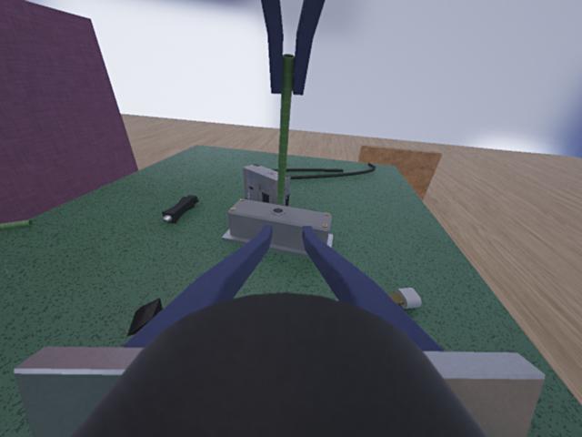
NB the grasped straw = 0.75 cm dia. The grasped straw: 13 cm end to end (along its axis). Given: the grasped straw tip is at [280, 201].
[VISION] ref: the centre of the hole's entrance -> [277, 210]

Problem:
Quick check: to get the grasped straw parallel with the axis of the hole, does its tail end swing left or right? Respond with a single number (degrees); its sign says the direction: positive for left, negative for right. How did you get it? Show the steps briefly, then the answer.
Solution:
Leading end at [280, 201]
50 mm back along its center line: [282, 163]
If it were straight, that would be at [282, 154]
The difference has a component of 0.5 px right
At about 1.09 px/mm, that's 0.5 / 1.09 = 0.5 mm
Its tail end leans asin(0.5 / 50) = 1° that way, so its leading end points left
=> 1
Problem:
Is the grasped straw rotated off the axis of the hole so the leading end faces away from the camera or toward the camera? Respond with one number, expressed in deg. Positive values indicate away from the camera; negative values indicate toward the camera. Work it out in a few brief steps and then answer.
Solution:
If it were straight, the grasped straw would be seen about 63° from end-on
It's seen about 42° from end-on
Its tail end leans 63 - 42 = 21° toward the camera, so its leading end points away from the camera
=> 21
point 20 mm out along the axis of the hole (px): [278, 194]
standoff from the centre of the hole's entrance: 11.8 mm
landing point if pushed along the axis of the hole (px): [279, 210]
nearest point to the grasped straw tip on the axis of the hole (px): [278, 200]
